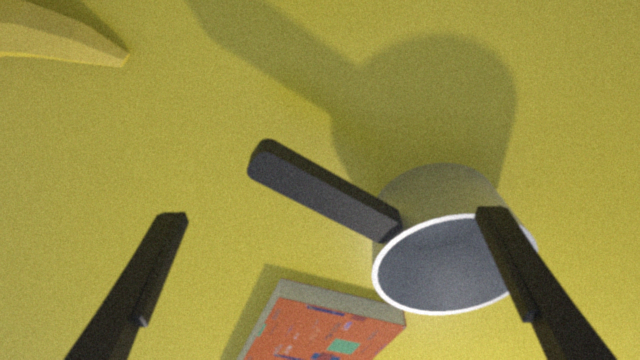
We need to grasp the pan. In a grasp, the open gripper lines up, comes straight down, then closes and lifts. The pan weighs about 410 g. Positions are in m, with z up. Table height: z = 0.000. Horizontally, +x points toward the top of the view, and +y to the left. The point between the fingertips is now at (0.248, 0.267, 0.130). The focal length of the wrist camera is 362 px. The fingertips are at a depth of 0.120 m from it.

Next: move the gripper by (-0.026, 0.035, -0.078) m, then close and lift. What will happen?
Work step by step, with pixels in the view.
Open fingertips: (175, 149) and (349, 145)
Their height above the table: 0.052 m
Way in: clear.
The fingers overlap it by 0.004 m from their tips.
They only catch its edge, so the first finger pushes it aside.
Answer: A finger catches its edge, and pushes it aside.

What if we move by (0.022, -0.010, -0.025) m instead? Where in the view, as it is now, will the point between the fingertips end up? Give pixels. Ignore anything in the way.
(357, 116)

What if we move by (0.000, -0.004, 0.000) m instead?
(343, 213)

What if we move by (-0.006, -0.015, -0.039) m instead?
(362, 159)
